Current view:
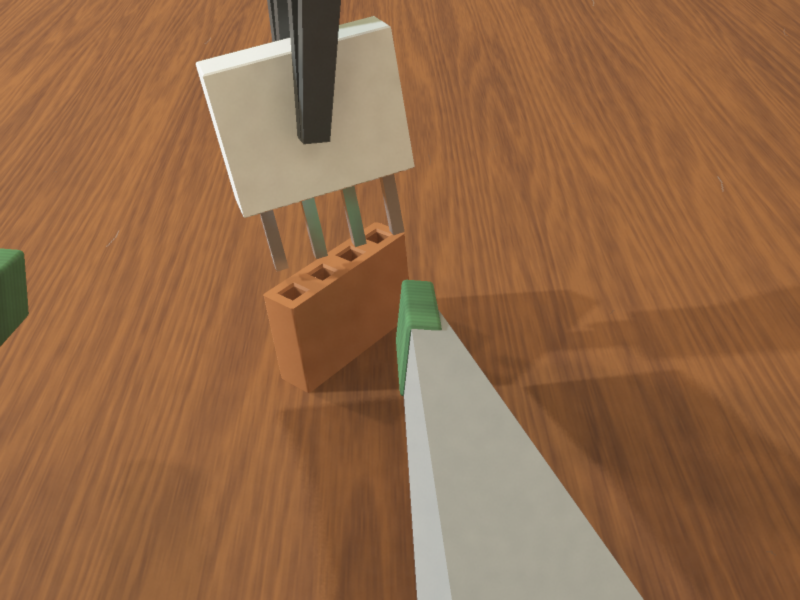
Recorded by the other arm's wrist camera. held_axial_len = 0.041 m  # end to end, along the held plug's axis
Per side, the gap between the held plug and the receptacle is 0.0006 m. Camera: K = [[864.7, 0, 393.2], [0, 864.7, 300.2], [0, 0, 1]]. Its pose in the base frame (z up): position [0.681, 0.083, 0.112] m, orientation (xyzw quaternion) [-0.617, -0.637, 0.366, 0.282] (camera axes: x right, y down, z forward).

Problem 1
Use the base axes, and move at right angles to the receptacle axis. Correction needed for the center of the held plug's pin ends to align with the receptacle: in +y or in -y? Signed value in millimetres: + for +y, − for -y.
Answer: -1
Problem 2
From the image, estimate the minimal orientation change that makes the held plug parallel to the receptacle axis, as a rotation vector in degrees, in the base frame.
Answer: [-5, 2, 0]
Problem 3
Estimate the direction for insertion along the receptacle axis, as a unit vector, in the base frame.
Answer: [0.00, 0.00, -1.00]
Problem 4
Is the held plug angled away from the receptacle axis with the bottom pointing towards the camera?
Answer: yes
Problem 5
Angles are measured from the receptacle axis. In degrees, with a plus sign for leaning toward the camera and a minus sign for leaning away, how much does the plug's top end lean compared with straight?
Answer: -3.2°
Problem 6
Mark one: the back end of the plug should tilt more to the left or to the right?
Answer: right
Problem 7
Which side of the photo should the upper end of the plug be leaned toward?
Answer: The right.
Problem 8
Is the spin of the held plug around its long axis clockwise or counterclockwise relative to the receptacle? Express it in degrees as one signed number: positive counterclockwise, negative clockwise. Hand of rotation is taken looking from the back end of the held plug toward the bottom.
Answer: -30.0
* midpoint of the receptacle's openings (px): (336, 262)
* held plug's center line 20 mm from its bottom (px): (318, 155)
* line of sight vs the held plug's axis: 62.1 deg
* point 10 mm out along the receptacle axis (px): (330, 218)
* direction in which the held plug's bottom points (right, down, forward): [0.17, 0.83, 0.53]
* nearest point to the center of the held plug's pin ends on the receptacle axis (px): (334, 249)
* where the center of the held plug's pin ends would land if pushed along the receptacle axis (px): (342, 262)
